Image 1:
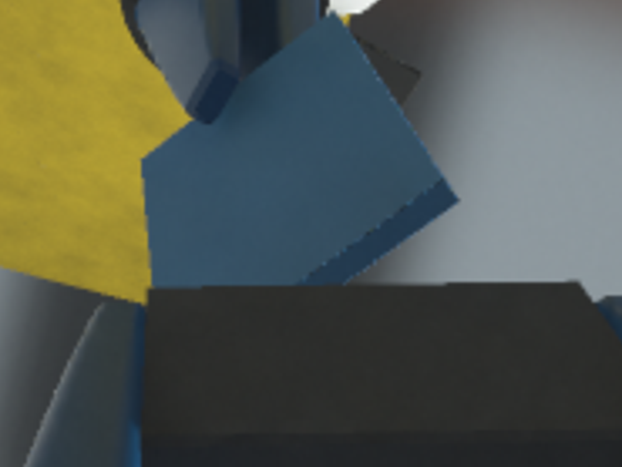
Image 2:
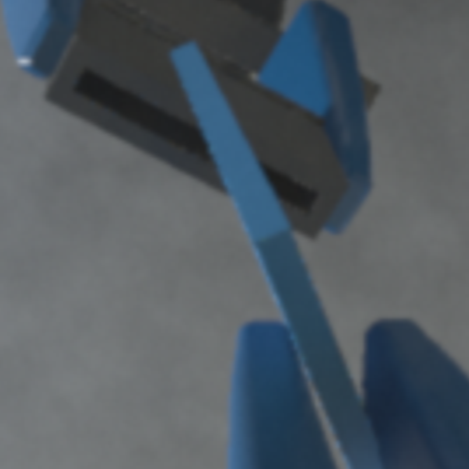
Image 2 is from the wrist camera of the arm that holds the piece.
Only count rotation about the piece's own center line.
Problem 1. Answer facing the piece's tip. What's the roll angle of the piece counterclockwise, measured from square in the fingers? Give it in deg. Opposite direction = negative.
-23
